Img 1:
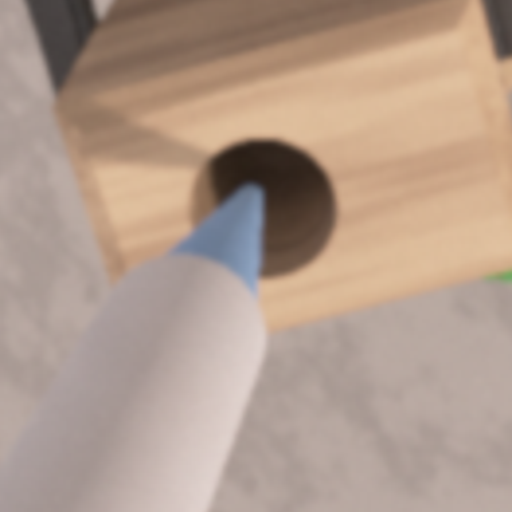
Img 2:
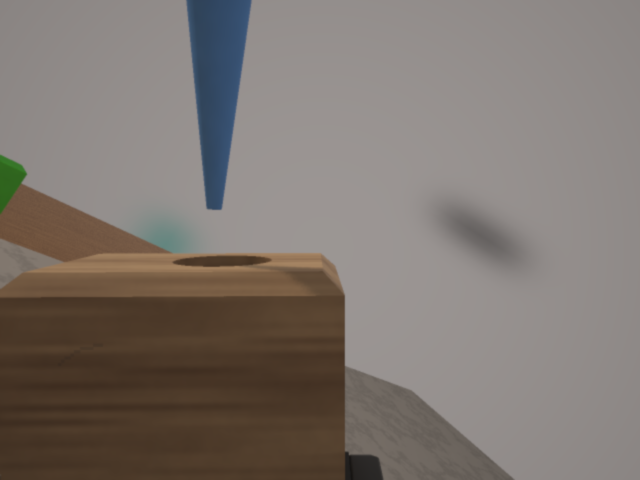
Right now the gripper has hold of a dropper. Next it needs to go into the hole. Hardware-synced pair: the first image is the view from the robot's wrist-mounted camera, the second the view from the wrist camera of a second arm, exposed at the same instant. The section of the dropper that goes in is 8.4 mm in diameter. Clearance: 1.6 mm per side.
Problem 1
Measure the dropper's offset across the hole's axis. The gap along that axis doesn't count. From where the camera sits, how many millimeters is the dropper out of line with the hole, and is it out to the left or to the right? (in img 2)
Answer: 0.9 mm, to the left
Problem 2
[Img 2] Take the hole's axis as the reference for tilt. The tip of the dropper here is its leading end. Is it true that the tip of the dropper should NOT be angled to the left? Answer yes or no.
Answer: yes
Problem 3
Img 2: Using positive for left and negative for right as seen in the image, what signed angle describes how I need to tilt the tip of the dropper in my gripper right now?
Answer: -2.5°
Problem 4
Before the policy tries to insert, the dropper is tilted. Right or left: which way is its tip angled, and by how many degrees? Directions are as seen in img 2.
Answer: Left, 2.5 degrees
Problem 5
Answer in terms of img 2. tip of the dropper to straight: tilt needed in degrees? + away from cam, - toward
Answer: -4.5°
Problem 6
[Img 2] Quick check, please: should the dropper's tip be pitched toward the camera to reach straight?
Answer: Yes
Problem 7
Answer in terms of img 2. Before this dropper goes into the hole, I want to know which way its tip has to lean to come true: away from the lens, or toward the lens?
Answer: Toward the lens
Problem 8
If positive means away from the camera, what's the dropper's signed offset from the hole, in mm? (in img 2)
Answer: -3.0 mm
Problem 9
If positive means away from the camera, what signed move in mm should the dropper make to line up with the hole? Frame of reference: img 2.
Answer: +3.0 mm
